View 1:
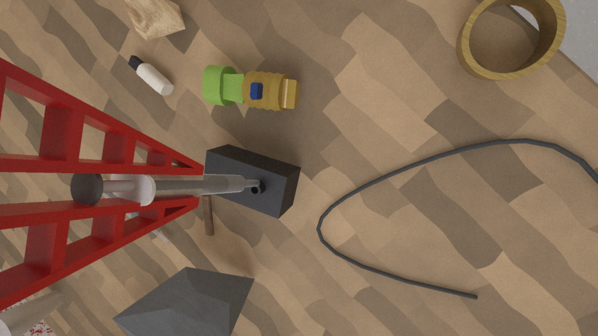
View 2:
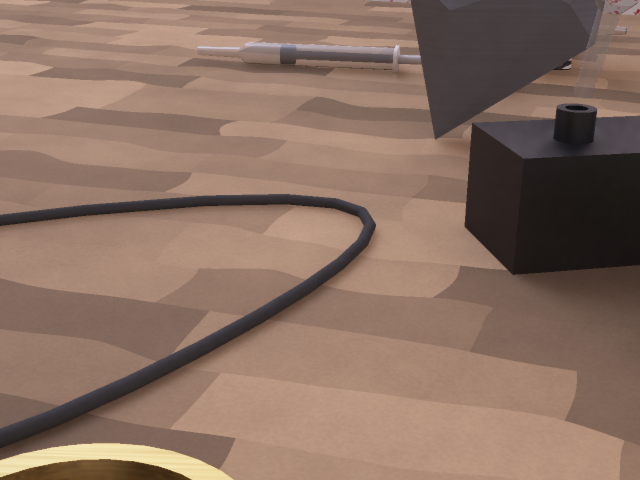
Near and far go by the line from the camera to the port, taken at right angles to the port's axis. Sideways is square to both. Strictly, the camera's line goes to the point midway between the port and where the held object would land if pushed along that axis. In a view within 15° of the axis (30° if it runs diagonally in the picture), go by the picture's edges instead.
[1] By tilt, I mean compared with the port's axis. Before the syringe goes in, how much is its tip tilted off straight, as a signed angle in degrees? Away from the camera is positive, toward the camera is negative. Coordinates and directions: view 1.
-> +9°
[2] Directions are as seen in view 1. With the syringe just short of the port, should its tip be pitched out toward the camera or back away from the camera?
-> Out toward the camera
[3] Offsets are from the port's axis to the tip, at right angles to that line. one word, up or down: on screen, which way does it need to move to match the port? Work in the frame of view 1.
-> down
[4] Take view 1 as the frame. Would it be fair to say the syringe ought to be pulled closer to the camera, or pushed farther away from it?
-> pushed
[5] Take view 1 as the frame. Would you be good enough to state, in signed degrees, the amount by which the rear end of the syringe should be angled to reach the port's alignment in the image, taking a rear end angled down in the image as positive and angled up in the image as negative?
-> +13°
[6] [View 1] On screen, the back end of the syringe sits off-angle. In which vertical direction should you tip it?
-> Down
